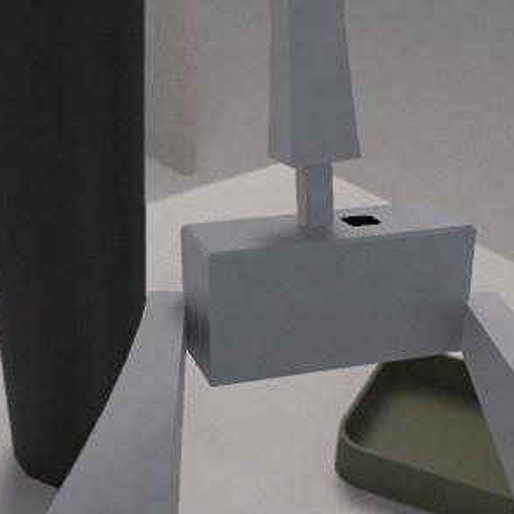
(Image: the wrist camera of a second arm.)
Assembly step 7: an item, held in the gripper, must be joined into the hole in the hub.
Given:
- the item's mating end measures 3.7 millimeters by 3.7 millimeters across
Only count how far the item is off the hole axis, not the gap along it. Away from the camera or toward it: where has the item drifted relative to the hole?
Toward it
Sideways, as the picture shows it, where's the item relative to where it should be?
Too far left
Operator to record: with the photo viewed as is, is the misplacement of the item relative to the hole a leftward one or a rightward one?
Leftward
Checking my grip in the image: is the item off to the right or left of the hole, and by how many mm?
Left, 5.3 mm
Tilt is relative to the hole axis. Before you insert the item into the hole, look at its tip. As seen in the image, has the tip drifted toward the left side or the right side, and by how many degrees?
The right side, 4 degrees
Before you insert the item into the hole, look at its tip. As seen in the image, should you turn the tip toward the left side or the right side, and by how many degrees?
The left side, 4 degrees
